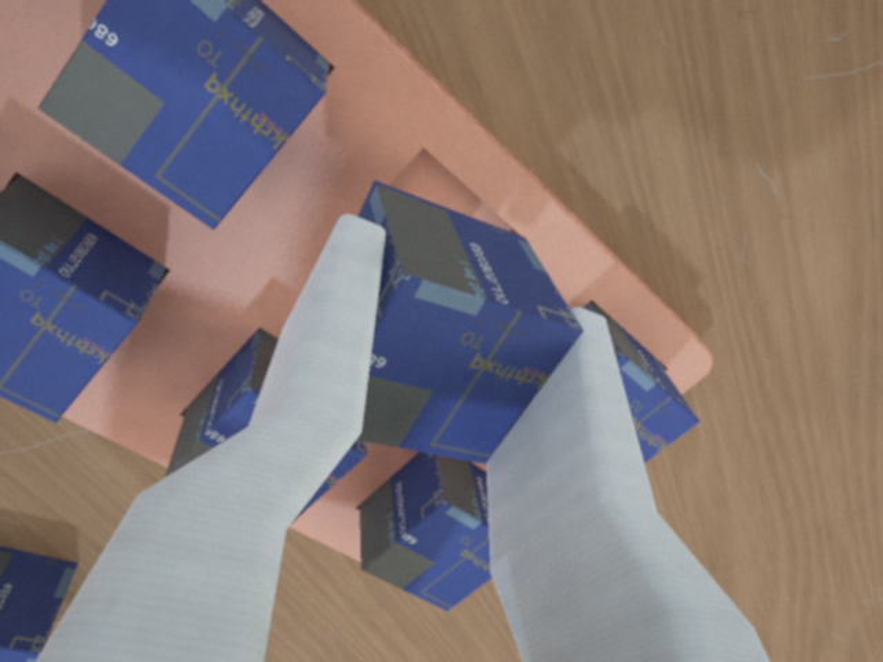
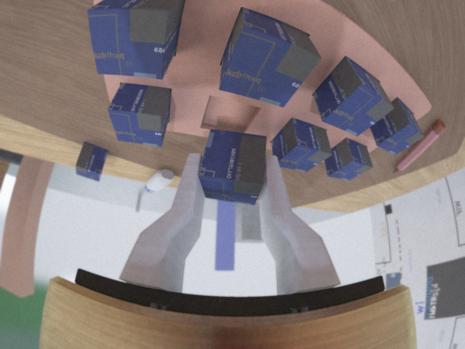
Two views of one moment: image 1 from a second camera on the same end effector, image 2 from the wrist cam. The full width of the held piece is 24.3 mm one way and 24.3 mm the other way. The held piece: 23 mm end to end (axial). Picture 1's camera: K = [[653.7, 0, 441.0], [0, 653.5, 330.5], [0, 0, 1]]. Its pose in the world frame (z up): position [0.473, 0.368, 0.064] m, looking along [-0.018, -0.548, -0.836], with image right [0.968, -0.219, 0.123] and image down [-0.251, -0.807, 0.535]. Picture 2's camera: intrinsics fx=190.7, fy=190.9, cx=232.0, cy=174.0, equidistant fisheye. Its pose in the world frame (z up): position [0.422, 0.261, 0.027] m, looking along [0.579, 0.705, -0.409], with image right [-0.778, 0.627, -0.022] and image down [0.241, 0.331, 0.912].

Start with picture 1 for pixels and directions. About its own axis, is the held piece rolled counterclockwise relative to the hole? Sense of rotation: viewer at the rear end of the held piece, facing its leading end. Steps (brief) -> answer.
Across its leading end, its midline runs from (338, 254) to (484, 300)
Matched to the hole, that would run from (352, 234) to (470, 317)
So it's rolled about 17° counterclockwise
So: Yes
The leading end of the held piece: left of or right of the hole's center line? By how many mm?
Left, 2.7 mm
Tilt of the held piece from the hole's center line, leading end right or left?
Left
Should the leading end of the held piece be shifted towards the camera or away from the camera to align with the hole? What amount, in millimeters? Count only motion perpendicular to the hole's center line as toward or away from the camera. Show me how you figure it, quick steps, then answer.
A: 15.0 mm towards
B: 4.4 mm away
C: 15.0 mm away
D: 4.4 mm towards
Picture 1: leading end at (415, 278), hole at (427, 251)
Picture 2: leading end at (237, 147), hole at (228, 118)
Let g be the gap along the axis, d the offset away from picture 1's camera, and s the offset to the right in picture 1
s ≈ -2.7 mm
In picture 1 it looks 3.5 mm out along the axis: 0.44 g + 0.9 d + 0.02 s = 3.5
In picture 2 it looks 14.0 mm out along the axis: 0.75 g - 0.51 d + 0.41 s = 14.0
Solving: g = 17.1 mm, d = -4.4 mm
So: B
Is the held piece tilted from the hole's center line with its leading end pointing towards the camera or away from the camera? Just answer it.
Towards
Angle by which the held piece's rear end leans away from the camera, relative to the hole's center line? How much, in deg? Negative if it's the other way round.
7
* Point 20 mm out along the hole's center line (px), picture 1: (441, 310)
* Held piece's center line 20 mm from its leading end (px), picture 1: (445, 367)
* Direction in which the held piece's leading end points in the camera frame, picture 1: [-0.21, -0.61, 0.76]
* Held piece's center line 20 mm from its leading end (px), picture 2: (231, 186)
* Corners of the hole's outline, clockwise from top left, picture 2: (209, 95), (261, 108), (243, 136), (200, 127)
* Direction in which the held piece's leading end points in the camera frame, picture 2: [0.15, -0.88, 0.45]
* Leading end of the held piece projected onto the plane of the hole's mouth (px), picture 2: (237, 120)
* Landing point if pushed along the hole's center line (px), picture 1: (406, 231)
